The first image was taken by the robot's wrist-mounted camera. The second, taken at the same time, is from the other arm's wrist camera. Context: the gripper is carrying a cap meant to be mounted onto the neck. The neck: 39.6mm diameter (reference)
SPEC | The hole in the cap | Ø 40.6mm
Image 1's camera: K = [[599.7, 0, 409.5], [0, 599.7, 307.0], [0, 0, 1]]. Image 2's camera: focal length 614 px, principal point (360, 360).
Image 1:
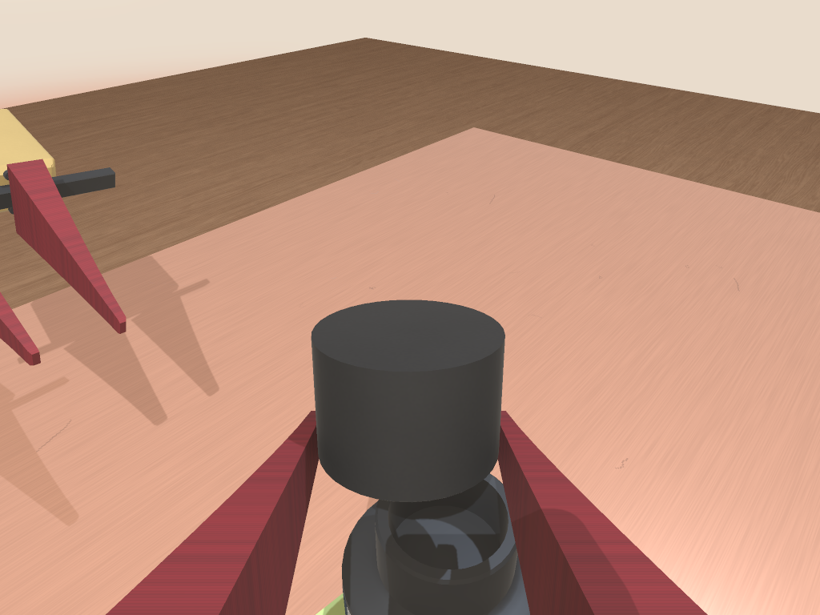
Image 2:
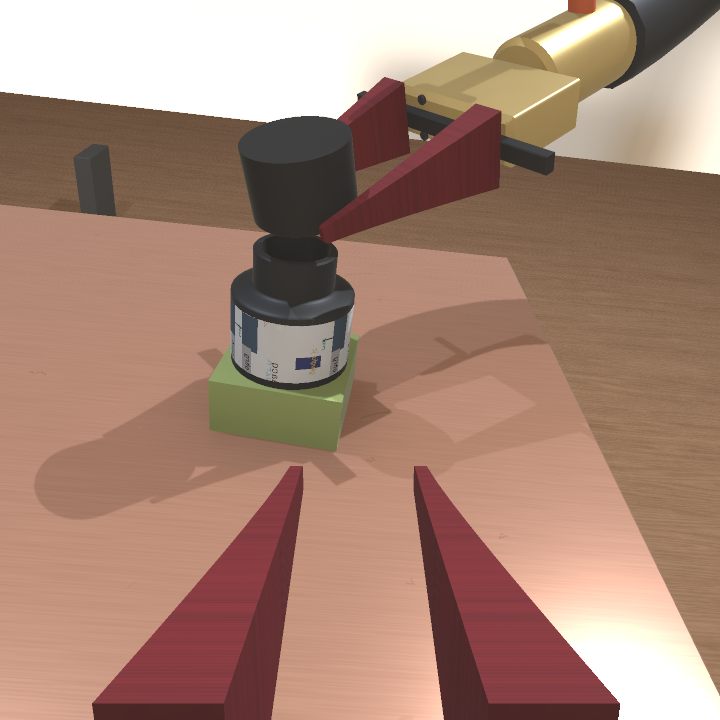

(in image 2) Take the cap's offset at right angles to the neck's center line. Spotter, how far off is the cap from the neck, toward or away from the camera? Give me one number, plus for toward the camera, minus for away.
+11 mm
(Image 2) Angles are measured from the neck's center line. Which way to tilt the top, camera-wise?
Away from the camera.
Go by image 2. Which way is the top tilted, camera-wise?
Toward the camera.
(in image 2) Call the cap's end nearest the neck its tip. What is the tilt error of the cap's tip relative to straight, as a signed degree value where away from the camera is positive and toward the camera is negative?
+9°
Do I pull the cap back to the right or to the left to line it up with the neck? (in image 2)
left
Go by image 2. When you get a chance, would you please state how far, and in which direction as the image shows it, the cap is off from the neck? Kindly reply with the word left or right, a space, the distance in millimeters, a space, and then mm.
right 3 mm
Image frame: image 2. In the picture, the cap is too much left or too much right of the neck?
Too much right
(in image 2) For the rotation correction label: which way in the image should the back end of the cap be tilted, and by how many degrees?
Right, 11°
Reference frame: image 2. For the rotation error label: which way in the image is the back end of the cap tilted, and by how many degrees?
Left, 11°
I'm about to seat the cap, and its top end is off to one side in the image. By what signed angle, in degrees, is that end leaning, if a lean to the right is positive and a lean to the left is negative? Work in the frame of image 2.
-11°
